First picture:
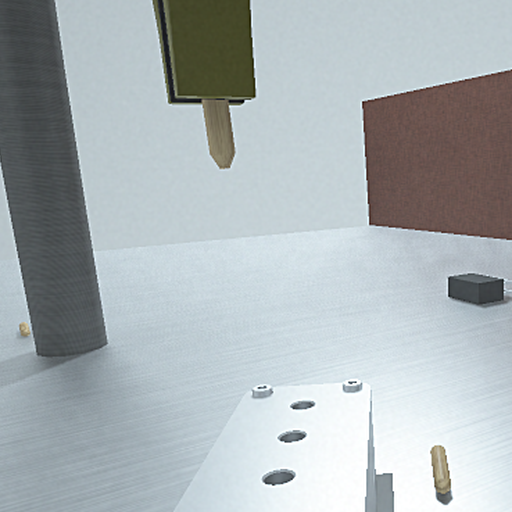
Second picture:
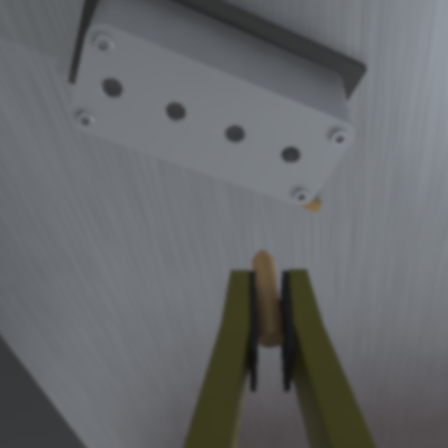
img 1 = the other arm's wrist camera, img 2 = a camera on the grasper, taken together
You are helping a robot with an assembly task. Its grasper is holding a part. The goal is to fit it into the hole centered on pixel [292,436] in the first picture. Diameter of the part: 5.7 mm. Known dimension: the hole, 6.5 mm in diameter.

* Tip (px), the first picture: (224, 168)
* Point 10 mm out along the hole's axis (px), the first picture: (288, 399)
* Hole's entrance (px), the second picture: (234, 134)
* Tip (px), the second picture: (261, 252)
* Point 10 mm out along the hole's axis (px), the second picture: (234, 151)
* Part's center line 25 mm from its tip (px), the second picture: (269, 328)
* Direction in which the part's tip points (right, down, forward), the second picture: [-0.03, -0.75, 0.66]
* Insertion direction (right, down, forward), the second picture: [0.01, -0.77, 0.64]
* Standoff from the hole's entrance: 66.3 mm
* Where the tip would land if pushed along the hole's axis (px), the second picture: (255, 112)
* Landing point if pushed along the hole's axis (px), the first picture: (254, 433)
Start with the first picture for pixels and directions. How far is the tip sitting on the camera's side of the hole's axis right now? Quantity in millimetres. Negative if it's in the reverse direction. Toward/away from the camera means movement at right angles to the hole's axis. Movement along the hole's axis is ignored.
-5.0
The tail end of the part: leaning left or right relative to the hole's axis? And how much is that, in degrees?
Left, 1.9°
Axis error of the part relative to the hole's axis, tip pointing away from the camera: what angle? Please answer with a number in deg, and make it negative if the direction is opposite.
-1.8
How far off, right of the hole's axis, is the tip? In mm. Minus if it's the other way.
-9.3
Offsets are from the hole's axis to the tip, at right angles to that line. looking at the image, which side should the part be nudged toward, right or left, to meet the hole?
right
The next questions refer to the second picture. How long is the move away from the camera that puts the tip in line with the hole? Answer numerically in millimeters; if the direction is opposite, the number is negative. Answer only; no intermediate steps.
7.9
